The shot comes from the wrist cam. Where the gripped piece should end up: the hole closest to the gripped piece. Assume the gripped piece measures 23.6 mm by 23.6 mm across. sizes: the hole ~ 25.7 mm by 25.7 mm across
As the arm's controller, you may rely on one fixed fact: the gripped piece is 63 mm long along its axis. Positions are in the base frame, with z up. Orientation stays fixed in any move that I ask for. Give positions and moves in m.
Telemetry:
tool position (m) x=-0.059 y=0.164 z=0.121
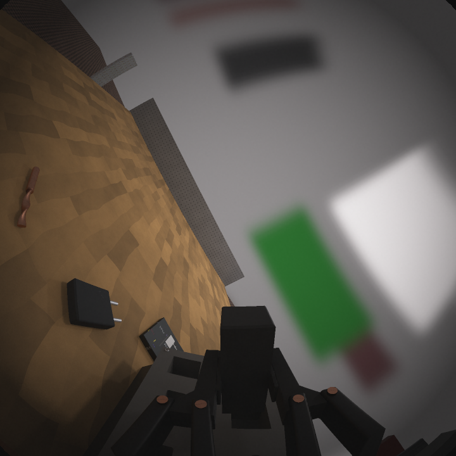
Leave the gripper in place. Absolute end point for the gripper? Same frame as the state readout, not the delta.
x=-0.059 y=0.164 z=0.121
